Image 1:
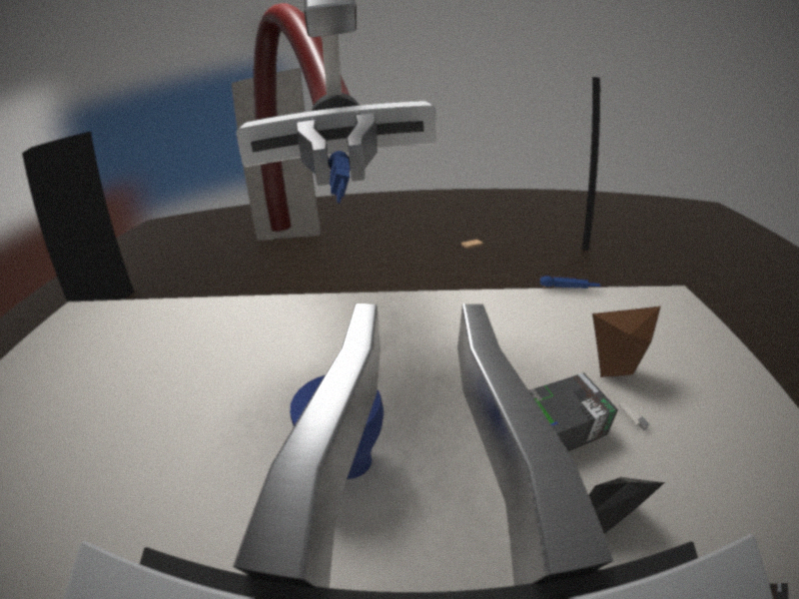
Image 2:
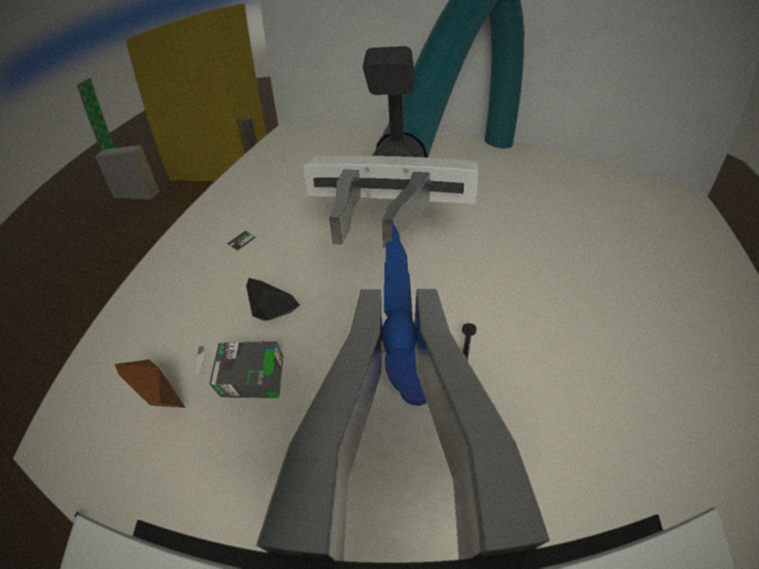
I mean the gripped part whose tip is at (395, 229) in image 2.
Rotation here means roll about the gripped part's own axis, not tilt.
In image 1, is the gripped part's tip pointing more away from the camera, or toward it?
Toward
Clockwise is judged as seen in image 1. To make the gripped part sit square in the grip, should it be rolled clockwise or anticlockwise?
Anticlockwise
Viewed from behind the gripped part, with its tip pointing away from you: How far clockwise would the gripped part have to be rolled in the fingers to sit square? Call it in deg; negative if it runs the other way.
22
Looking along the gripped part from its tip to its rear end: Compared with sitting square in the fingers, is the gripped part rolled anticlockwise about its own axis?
No
